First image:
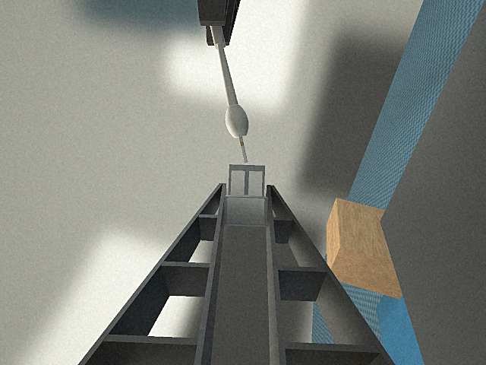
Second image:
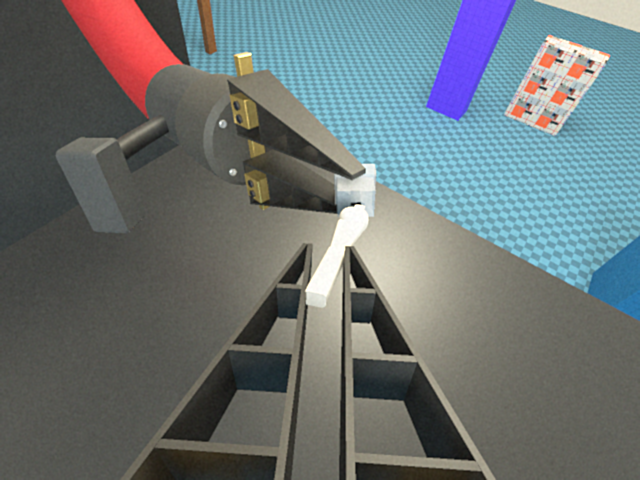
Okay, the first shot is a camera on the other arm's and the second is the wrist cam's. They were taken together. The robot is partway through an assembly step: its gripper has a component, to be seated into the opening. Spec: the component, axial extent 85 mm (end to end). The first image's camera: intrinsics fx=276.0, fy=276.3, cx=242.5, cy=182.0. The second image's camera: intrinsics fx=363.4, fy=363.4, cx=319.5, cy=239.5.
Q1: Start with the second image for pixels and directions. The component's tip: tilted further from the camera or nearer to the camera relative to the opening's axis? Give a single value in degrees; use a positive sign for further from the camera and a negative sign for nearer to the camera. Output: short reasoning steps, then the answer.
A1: Tip at [360, 206]
50 mm back along its center line: [339, 248]
If it were straight, that would be at [366, 277]
The difference has a component of 25.9 px nearer to the camera
At about 1.92 px/mm, that's 25.9 / 1.92 = 13.5 mm
Its rear end leans asin(13.5 / 50) = 16° that way, so its tip points further from the camera
Answer: 16
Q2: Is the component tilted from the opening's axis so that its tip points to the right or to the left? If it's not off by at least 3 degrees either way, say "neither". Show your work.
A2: Tip at [360, 206]
50 mm back along its center line: [339, 248]
If it were straight, that would be at [366, 277]
The difference has a component of 24.2 px to the left
At about 2.61 px/mm, that's 24.2 / 2.61 = 9.3 mm
Its rear end leans asin(9.3 / 50) = 11° that way, so its tip points to the right
Answer: Right
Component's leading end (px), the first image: [246, 162]
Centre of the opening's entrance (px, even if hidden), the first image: [247, 168]
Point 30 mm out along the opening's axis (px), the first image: [249, 106]
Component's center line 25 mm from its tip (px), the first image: [234, 109]
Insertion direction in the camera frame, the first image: [-0.04, 0.99, -0.10]
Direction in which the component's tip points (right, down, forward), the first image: [0.22, 0.97, 0.11]
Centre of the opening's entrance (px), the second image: [355, 204]
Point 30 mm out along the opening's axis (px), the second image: [358, 241]
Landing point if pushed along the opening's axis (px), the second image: [359, 203]
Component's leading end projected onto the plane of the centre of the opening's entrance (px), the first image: [245, 168]
